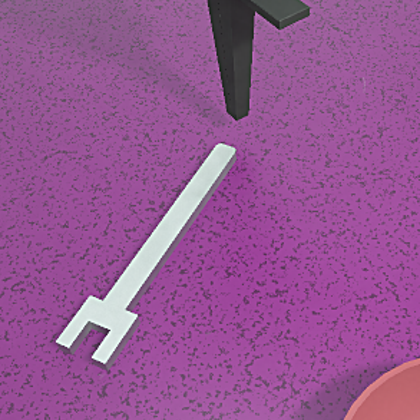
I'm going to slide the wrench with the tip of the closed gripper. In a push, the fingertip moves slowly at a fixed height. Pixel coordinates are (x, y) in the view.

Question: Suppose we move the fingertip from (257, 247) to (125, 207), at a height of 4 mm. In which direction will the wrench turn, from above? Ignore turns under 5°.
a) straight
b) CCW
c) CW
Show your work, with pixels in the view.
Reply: In the view, it goes mostly left.
The center of mass is at (156, 251).
The push's line passes above the center of mass.
Pushing left, above the center of mass, turns it counterclockwise.
Answer: b
